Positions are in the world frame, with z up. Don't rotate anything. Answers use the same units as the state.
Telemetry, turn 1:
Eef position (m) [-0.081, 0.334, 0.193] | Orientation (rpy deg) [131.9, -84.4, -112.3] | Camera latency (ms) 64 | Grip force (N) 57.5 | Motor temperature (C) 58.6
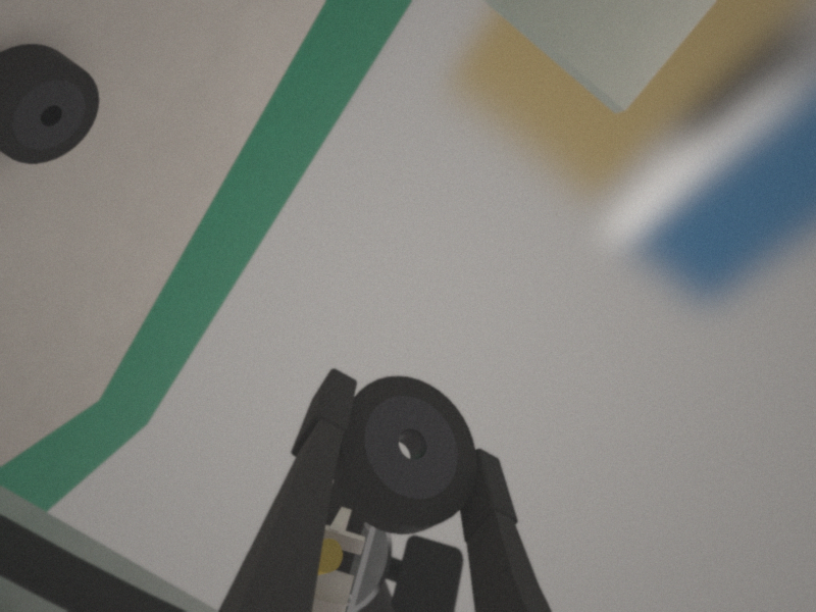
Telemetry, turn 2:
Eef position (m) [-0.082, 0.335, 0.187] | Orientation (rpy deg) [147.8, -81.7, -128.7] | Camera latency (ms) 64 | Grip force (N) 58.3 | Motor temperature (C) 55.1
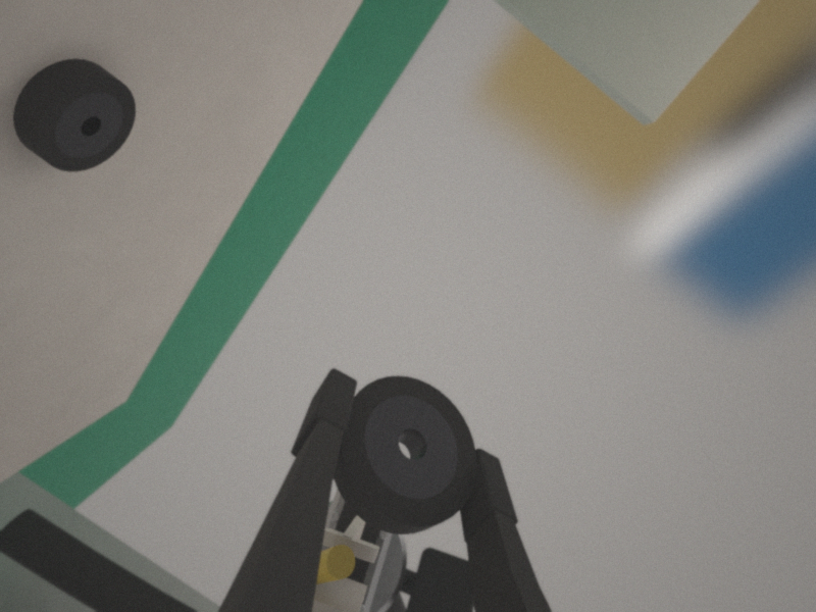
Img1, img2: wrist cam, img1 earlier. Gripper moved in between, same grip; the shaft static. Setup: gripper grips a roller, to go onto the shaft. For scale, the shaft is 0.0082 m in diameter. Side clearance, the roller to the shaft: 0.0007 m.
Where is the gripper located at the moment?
[-0.082, 0.335, 0.187]
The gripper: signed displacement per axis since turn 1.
[-0.001, 0.001, -0.006]
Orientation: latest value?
[147.8, -81.7, -128.7]
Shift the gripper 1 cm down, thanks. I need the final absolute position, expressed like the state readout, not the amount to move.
[-0.082, 0.335, 0.177]
